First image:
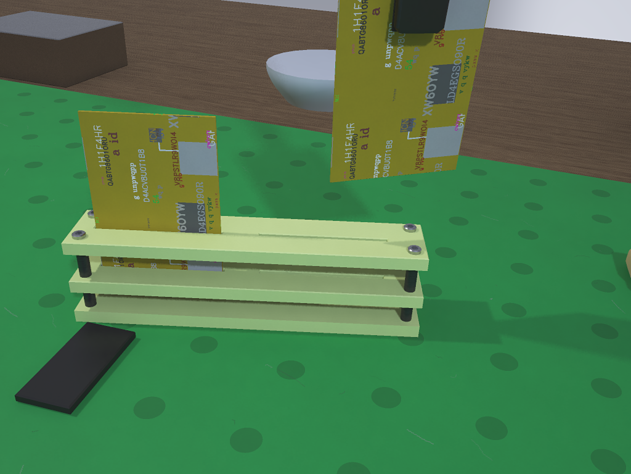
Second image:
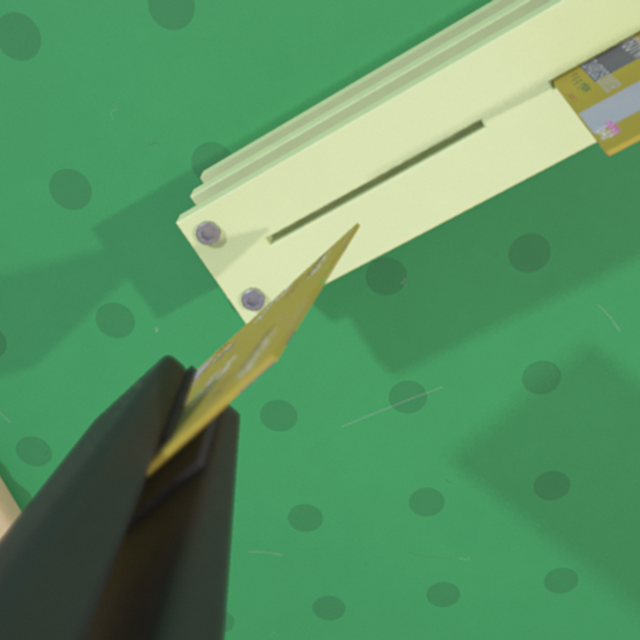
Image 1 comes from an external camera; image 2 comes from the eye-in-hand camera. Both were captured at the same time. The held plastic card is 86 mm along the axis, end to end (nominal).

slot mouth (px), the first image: (323, 237)
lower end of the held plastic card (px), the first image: (393, 175)
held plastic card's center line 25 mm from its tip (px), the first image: (400, 122)
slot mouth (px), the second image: (371, 185)
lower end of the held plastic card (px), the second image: (264, 310)
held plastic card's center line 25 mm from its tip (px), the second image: (236, 346)
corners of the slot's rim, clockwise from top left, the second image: (267, 238), (479, 120), (483, 128), (271, 245)
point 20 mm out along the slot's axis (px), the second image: (371, 216)
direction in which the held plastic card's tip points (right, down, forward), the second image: [0.13, -0.34, 0.93]
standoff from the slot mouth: 28.0 mm
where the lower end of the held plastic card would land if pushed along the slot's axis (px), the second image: (276, 259)
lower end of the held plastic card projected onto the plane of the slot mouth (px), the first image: (387, 234)
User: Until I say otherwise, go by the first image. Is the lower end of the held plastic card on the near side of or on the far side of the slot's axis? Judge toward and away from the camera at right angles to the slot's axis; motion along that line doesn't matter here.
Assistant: far side
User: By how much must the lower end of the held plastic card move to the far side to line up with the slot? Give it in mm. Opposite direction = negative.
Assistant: -6.1
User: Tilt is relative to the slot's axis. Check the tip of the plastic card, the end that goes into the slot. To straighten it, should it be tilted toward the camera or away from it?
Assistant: Toward the camera
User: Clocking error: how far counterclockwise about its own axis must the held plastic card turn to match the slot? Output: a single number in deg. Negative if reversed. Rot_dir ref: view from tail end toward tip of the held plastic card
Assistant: -14
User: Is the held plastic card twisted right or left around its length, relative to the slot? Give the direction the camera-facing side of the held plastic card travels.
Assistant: right
